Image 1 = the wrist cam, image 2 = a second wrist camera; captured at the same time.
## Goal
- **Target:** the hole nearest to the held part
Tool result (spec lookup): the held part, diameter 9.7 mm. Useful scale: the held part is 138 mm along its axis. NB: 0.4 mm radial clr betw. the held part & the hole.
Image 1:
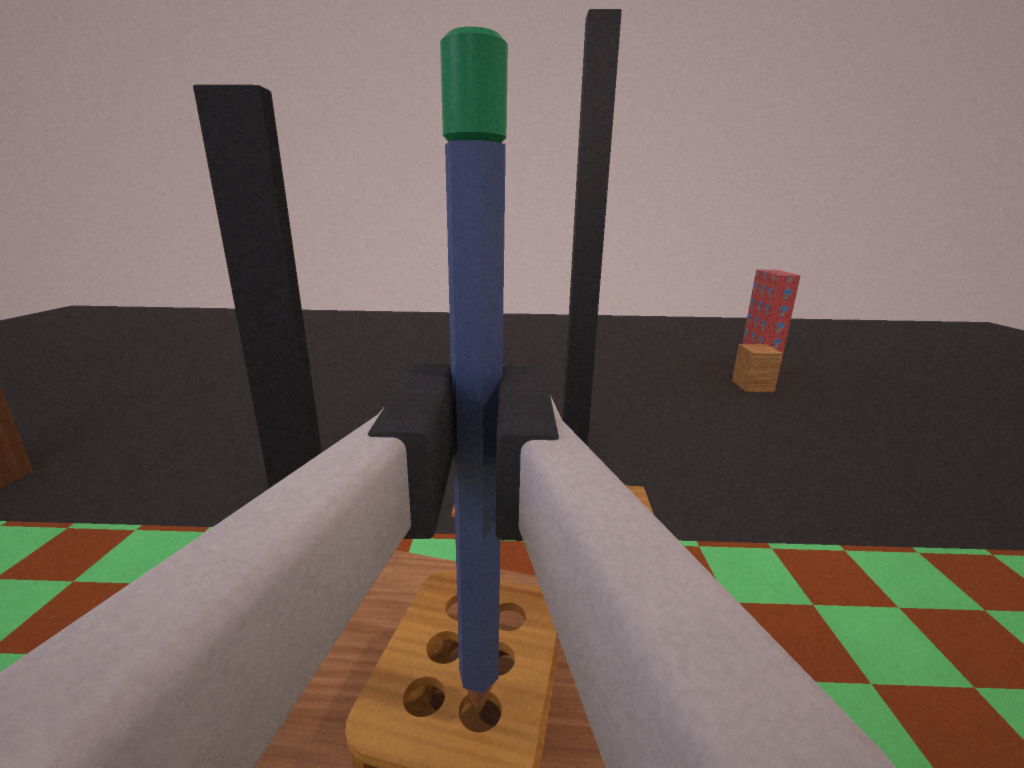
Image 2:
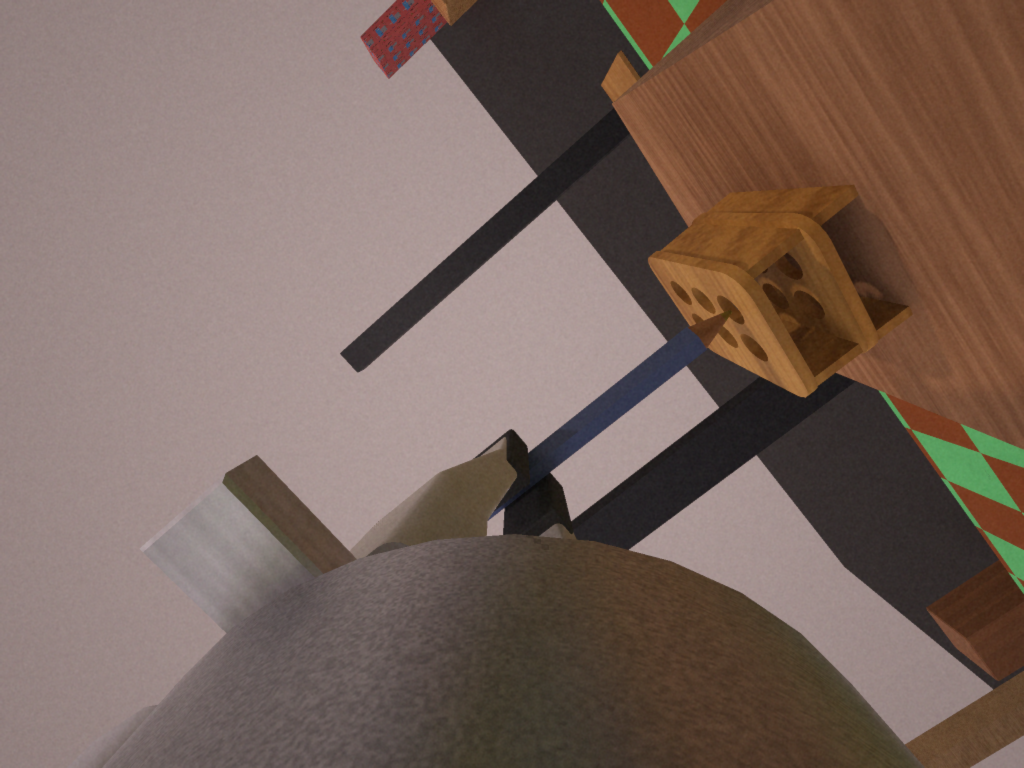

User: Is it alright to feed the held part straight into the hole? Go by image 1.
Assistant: Yes. It's lined up and straight, so push it straight in.
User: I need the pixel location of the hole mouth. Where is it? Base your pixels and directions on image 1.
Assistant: [480, 710]
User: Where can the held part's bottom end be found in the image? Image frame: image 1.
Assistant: [478, 710]
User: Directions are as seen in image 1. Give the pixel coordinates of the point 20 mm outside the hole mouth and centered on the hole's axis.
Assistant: [479, 649]
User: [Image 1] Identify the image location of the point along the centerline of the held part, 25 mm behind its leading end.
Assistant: [478, 633]
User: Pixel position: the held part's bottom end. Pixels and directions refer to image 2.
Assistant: [730, 311]
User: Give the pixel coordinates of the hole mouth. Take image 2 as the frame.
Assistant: [730, 309]
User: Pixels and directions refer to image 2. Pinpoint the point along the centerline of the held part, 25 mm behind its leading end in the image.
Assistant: [659, 367]
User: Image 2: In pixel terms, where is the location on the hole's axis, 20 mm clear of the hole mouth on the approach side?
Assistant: [672, 355]
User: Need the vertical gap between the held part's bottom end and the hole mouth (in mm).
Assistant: 0.2
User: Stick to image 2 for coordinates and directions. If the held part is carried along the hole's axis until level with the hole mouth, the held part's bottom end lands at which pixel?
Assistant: [731, 310]
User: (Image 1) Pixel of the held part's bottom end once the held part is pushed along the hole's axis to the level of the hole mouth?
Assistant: [478, 710]
